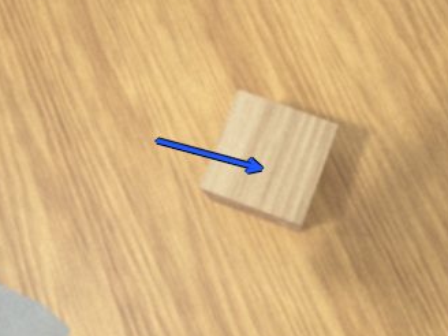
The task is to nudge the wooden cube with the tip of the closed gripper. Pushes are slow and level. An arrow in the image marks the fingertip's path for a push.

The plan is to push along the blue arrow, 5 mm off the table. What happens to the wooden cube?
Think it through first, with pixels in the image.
The push goes from [158, 140] to [259, 168].
In the image, it goes mostly right.
The center of mass is at [270, 165]. Projected to the push's height, it's at [270, 172].
The push's line passes through the center of mass.
Pushing right, through the center of mass, slides it with almost no turn.
Answer: It slides along with almost no turn.
